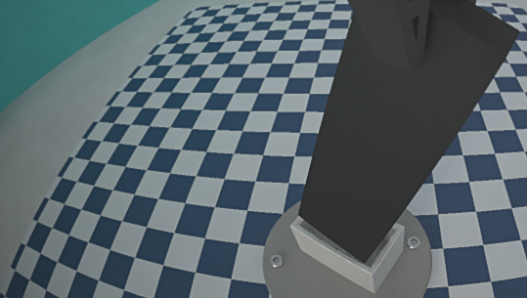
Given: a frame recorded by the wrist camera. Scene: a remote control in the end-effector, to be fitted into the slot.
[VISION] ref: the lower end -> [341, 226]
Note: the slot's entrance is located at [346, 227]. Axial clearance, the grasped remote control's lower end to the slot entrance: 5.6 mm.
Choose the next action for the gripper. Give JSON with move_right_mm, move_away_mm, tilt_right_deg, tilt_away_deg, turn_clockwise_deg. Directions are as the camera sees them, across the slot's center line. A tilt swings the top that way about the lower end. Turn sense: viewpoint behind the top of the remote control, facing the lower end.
{"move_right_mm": 1.6, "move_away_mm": 2.4, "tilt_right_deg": -17, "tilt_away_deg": 6, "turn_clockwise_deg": 0}
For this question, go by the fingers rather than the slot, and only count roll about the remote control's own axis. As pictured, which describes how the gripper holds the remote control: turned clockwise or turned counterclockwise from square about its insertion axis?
It's held turned counterclockwise from square.
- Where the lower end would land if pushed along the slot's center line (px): [343, 232]
